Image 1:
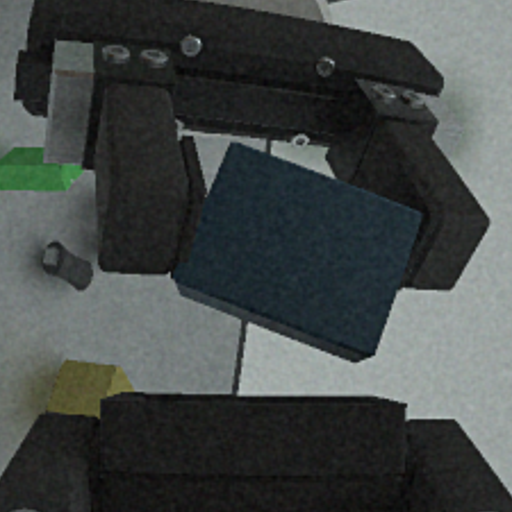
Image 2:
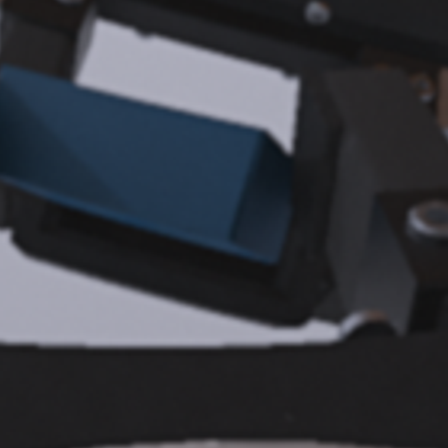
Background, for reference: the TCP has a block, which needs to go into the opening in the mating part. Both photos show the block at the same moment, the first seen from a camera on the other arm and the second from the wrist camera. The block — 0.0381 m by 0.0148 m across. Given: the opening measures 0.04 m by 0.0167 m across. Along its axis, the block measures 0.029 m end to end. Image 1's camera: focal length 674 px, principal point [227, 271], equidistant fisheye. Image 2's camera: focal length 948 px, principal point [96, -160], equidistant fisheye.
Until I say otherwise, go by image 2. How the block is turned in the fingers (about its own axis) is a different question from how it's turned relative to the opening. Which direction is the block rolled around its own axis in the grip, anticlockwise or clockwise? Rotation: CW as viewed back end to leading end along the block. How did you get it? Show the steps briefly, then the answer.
Across its leading end, its midline runs from [160, 227] to [186, 146]
Square in the fingers, that would run from [173, 229] to [173, 145]
So it's rolled about 18° clockwise
Answer: Clockwise
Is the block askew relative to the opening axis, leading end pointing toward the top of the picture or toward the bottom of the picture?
Down
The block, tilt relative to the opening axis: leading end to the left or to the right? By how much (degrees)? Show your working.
Leading end at [173, 186]
20 mm back along its center line: [130, 162]
If it were straight, that would be at [184, 165]
The difference has a component of 53.7 px to the left
At about 7.49 px/mm, that's 53.7 / 7.49 = 7.2 mm
Its back end leans asin(7.2 / 20) = 21° that way, so its leading end points to the right
Answer: Right, 21 deg
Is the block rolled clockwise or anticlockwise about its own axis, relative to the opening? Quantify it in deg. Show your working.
Across its leading end, its midline runs from [160, 227] to [186, 146]
Matched to the opening, that would run from [161, 227] to [185, 146]
So it's rolled about 1° clockwise
Answer: Clockwise, 1 deg
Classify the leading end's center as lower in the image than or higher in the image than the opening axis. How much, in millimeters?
Higher, 2.3 mm
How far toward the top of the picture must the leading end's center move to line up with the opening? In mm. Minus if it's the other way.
-2.3
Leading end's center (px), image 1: [269, 325]
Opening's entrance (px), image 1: [251, 399]
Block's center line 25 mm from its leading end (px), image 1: [316, 205]
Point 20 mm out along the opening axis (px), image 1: [253, 292]
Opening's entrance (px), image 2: [182, 211]
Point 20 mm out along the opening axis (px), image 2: [193, 195]
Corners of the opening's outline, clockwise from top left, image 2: [82, 131], [308, 195], [283, 288], [51, 223]
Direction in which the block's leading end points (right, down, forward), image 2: [0.36, 0.49, 0.79]
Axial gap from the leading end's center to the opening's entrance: 13.8 mm
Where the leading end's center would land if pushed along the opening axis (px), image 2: [167, 198]
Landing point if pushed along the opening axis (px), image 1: [268, 399]
